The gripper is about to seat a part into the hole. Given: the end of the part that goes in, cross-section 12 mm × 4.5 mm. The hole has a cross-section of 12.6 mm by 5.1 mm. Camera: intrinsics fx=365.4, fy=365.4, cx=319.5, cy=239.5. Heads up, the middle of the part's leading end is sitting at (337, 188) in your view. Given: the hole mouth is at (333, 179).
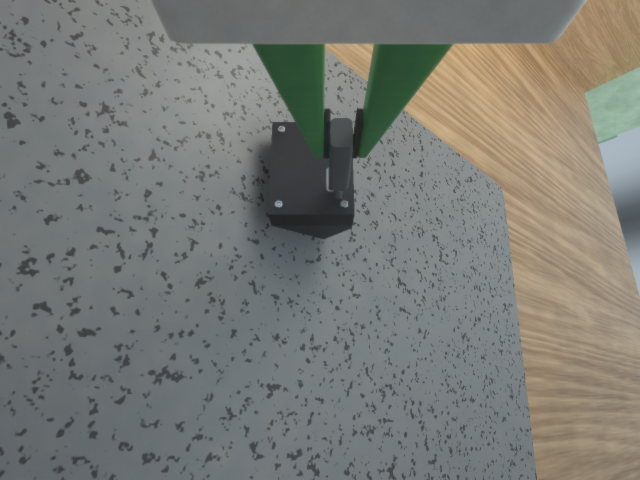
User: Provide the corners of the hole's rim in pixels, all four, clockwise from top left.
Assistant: (328, 169), (337, 169), (338, 189), (328, 189)
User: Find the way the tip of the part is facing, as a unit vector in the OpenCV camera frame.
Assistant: [0.01, 0.32, 0.95]
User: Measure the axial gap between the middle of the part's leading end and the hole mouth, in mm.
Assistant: 1.4
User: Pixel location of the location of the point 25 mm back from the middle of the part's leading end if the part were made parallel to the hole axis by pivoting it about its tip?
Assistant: (339, 164)
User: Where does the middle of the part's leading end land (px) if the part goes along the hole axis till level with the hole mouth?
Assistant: (337, 190)
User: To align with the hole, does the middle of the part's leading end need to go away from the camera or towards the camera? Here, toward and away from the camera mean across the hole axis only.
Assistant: away
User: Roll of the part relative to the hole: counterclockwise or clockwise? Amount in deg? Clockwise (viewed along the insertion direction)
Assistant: 0°
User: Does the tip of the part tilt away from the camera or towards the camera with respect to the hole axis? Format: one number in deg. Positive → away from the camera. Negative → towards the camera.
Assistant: 0
